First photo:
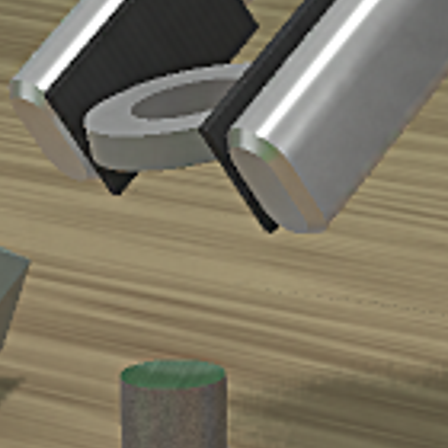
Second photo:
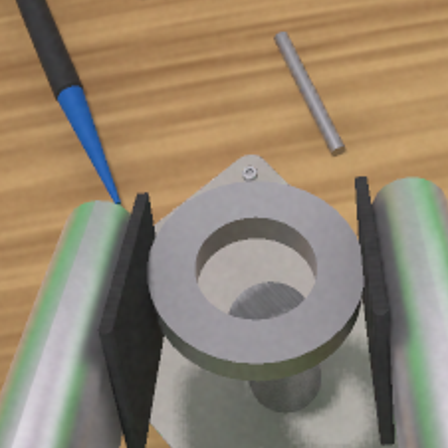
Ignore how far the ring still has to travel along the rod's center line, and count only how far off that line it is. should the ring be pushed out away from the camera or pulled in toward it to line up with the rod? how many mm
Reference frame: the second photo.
pushed out away from the camera, 7 mm
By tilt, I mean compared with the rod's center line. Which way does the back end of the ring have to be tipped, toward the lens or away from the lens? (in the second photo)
Toward the lens
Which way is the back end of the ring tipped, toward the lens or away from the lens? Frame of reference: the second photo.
Away from the lens
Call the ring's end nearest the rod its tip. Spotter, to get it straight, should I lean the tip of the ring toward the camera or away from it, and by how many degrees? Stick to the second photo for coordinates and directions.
Away from the camera, 9°
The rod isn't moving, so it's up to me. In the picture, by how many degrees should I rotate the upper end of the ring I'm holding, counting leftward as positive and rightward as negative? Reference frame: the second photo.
7°
